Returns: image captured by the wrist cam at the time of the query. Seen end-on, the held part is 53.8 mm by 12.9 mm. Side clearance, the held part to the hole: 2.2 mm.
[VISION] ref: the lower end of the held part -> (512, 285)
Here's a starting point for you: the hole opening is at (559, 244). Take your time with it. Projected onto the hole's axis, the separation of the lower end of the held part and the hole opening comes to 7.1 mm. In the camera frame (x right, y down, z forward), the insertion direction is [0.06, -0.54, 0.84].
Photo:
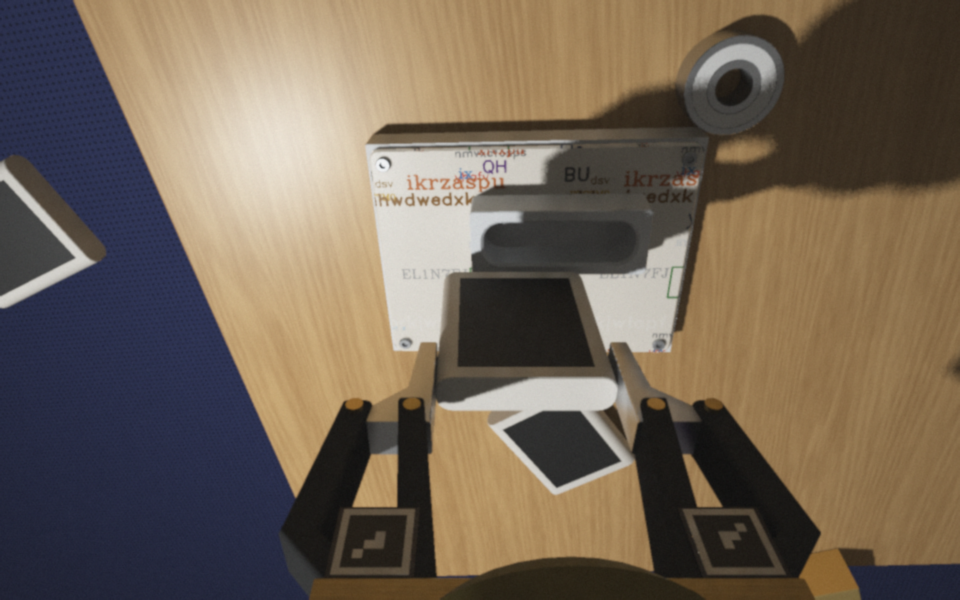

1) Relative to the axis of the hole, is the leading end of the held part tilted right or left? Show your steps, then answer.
Leading end at (512, 285)
50 mm back along its center line: (522, 365)
If it were straight, that would be at (512, 366)
The difference has a component of 10.2 px right
At about 3.17 px/mm, that's 10.2 / 3.17 = 3.2 mm
Its back end leans asin(3.2 / 50) = 4° that way, so its leading end points left
Answer: left

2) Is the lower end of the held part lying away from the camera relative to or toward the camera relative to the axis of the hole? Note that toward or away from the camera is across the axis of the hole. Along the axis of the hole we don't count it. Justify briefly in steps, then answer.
Leading end at (512, 285), hole at (559, 244)
Gap along the axis ≈ 7.1 mm
Pushed straight in, it lands at (512, 276)
Its miss has a component of 29.2 px away from the camera
Scale that way ≈ 2.26 px/mm
Offset = 29.2 / 2.26 = 12.9 mm
Answer: away

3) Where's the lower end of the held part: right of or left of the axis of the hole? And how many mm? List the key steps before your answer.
Leading end at (512, 285), hole at (559, 244)
Gap along the axis ≈ 7.1 mm
Pushed straight in, it lands at (512, 276)
Its miss has a component of 48.3 px left
Scale that way ≈ 2.58 px/mm
Offset = 48.3 / 2.58 = 18.7 mm
Answer: 18.7 mm left

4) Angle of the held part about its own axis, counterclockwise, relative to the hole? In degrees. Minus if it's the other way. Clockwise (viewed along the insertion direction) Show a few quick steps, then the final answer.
Across its leading end, its midline runs from (443, 285) to (582, 285)
Matched to the hole, that would run from (443, 288) to (582, 283)
So it's rolled about 2° clockwise
Answer: -2
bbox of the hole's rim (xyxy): [483, 222, 636, 264]
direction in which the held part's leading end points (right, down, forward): [0.00, -0.53, 0.85]
